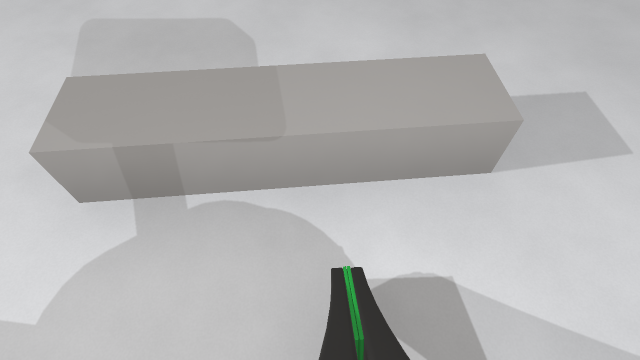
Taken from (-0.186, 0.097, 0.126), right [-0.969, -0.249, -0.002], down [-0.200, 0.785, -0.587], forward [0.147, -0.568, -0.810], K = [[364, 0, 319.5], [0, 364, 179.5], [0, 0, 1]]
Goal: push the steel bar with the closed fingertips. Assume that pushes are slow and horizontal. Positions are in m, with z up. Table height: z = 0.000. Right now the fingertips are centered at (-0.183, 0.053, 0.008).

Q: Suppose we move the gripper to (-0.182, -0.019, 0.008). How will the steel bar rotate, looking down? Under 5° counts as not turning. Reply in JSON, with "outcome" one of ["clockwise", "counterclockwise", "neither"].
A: {"outcome": "counterclockwise"}

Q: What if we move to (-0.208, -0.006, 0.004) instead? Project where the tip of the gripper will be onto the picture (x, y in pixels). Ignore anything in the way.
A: (431, 168)

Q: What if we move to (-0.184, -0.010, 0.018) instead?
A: (381, 129)
